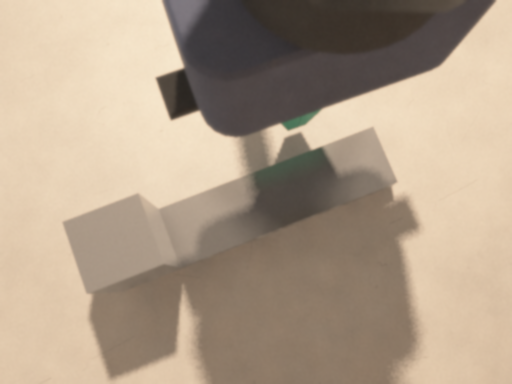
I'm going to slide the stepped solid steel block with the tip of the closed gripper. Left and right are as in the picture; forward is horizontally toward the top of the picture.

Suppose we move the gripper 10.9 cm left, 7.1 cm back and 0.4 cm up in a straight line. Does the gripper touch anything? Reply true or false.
true
